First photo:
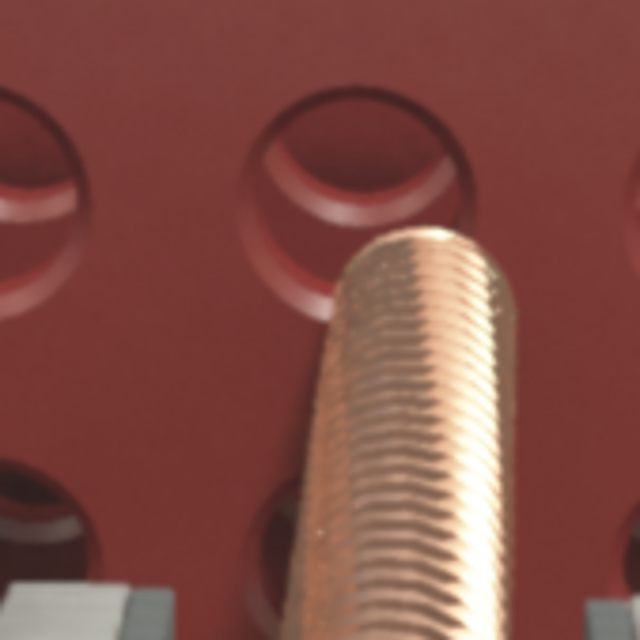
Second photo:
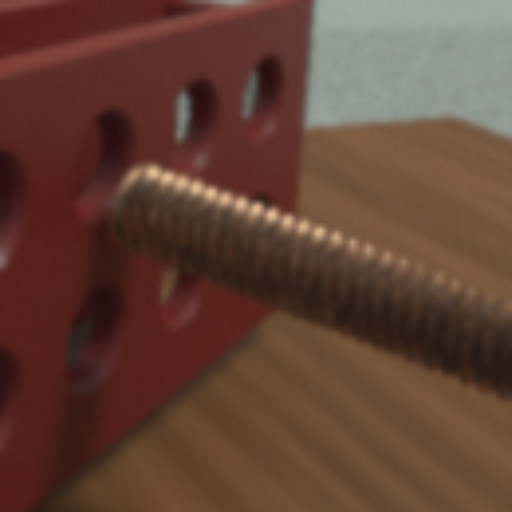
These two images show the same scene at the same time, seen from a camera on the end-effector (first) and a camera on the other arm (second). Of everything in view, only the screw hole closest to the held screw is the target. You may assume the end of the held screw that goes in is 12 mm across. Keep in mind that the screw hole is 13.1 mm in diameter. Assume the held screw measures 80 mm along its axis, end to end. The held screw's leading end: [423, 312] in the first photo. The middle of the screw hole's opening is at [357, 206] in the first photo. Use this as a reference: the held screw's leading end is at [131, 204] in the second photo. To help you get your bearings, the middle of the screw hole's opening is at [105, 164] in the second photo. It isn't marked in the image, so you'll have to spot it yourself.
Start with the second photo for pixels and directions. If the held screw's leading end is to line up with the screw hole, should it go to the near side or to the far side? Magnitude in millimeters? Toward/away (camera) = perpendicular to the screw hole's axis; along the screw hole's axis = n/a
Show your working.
The second photo: tip at [131, 204], screw hole at [105, 164]
The first photo: tip at [423, 312], screw hole at [357, 206]
Let g be the gap along the axis, d the offset away from the second photo's camera, and s the offset downward in the second photo
s ≈ 4.4 mm
In the second photo it looks 4.6 mm out along the axis: 0.86 g + 0.51 d - 0.01 s = 4.6
In the first photo it looks 4.6 mm across the axis (right is positive): 0.95 d - 0.3 s = 4.6
Solving: g = 1.7 mm, d = 6.2 mm
=> 6.2 mm to the near side
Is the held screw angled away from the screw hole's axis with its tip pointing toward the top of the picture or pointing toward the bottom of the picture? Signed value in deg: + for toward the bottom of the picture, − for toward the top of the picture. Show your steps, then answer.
Tip at [131, 204]
50 mm back along its center line: [479, 339]
If it were straight, that would be at [492, 288]
The difference has a component of 52.4 px toward the bottom of the picture
At about 8.55 px/mm, that's 52.4 / 8.55 = 6.1 mm
Its back end leans asin(6.1 / 50) = 7° that way, so its tip points toward the top of the picture
=> -7
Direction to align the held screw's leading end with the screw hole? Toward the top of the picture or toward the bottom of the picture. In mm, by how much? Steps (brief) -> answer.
Tip at [131, 204], screw hole at [105, 164]
Gap along the axis ≈ 1.7 mm
Pushed straight in, it lands at [120, 202]
Its miss has a component of 33.1 px toward the bottom of the picture
Scale that way ≈ 7.54 px/mm
Offset = 33.1 / 7.54 = 4.4 mm
=> 4.4 mm up
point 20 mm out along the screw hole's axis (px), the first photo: [352, 289]
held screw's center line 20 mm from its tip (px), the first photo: [412, 442]
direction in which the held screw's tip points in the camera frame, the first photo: [0.03, -0.54, 0.84]
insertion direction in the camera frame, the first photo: [0.00, -0.44, 0.90]
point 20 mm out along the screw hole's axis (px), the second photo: [241, 194]
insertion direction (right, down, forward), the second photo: [-0.90, -0.16, 0.40]
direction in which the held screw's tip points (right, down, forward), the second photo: [-0.87, -0.28, 0.40]
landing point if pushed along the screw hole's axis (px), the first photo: [423, 305]
